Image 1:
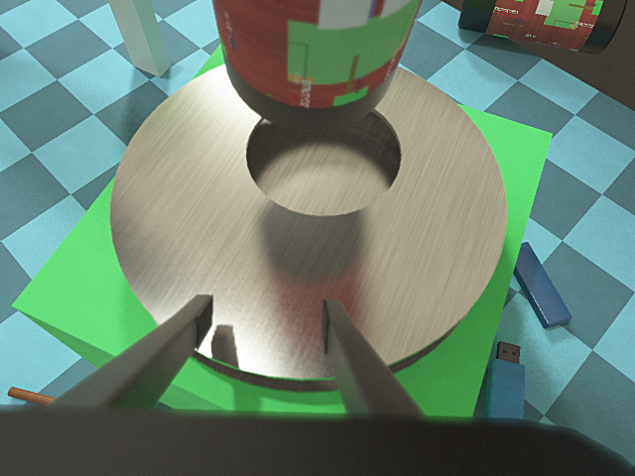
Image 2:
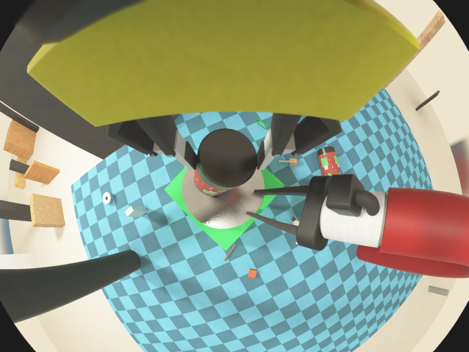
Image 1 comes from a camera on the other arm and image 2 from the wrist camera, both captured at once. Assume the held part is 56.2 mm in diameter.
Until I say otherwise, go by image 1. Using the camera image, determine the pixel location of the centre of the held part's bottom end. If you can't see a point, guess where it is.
(310, 56)
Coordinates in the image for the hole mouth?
(323, 150)
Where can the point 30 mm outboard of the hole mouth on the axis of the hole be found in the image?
(325, 97)
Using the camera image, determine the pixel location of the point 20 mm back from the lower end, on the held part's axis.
(313, 16)
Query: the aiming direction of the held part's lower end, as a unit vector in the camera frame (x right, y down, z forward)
[-0.06, 0.24, 0.97]
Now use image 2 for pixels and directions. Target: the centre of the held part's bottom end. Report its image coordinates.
(211, 177)
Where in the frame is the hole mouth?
(215, 180)
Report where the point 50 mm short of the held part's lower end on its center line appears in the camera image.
(216, 171)
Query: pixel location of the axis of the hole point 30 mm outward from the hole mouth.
(213, 177)
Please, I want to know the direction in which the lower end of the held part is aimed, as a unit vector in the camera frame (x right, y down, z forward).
[-0.27, 0.18, 0.95]
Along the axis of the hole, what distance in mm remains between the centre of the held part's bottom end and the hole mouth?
49.7 mm
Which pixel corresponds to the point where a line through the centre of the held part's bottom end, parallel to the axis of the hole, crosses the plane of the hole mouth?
(215, 183)
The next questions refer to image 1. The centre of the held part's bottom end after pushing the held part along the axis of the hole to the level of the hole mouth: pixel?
(311, 152)
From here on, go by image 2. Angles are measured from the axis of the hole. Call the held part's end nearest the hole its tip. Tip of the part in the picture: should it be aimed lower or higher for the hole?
lower
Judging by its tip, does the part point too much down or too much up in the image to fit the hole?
up
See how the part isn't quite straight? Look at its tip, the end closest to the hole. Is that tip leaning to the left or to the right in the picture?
Left
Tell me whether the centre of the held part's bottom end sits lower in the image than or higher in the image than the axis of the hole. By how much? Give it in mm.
lower, 5.5 mm
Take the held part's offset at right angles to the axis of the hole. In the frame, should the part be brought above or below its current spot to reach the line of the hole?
Above
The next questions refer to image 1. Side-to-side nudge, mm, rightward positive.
5.3 mm
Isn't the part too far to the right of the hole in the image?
No
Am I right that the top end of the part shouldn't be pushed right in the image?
Yes
